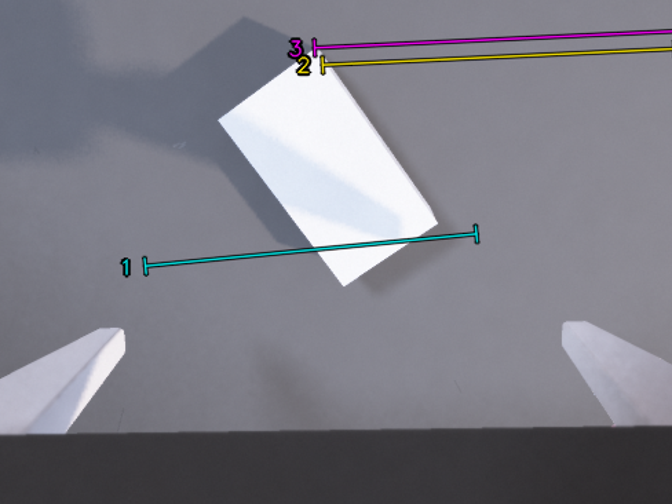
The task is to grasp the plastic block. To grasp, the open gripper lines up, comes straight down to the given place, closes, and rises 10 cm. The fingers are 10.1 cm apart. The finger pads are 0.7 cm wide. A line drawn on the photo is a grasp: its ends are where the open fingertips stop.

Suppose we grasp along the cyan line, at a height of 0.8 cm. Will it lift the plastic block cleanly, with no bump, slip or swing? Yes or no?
No
